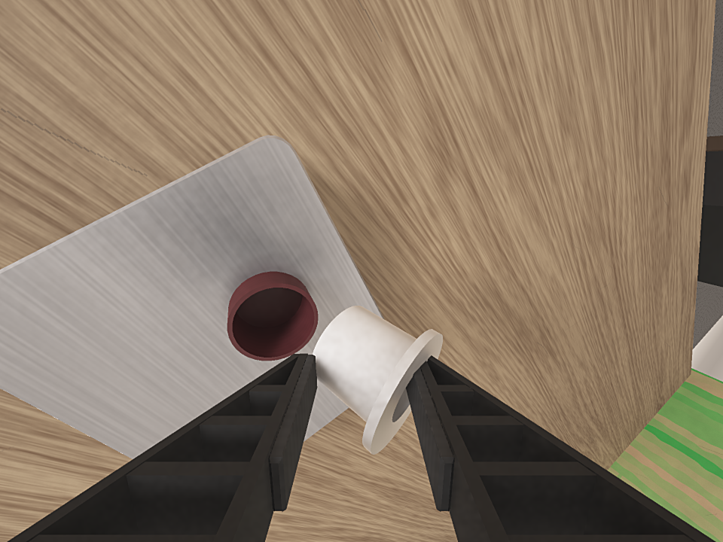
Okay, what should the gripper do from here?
Swing the gripped bushing's rear end 24° left and 19° to the near side, pivoting on its leading end. Shift the gripped bushing 15 mm left. Then guide it straight in.
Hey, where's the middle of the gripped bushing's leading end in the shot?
[341, 342]
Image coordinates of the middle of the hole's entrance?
[275, 323]
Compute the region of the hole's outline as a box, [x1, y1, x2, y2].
[232, 287, 314, 357]
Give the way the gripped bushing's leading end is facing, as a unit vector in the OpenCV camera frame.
[-0.77, -0.39, 0.51]
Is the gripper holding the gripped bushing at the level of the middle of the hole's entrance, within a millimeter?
No
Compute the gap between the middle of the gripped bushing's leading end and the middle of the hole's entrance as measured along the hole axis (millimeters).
21 mm
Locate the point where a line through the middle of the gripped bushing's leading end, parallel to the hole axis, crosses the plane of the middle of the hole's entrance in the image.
[320, 305]
